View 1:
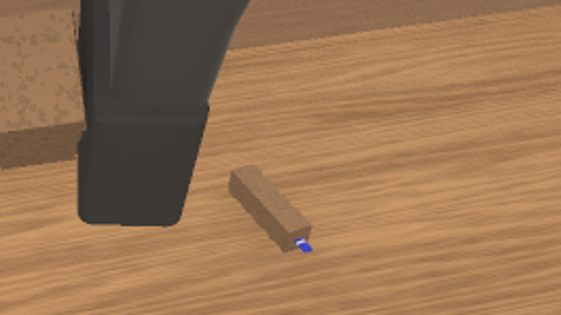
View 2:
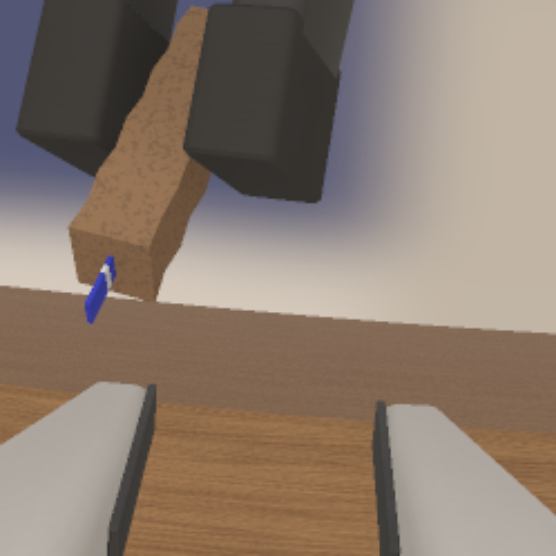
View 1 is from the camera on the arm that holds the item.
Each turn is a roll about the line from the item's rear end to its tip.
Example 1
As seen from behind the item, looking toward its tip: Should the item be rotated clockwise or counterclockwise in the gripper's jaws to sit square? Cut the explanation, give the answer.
clockwise
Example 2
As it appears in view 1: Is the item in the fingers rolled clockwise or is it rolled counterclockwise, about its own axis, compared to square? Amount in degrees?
counterclockwise, 9°
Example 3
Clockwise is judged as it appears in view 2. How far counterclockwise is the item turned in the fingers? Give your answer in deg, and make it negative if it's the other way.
-9
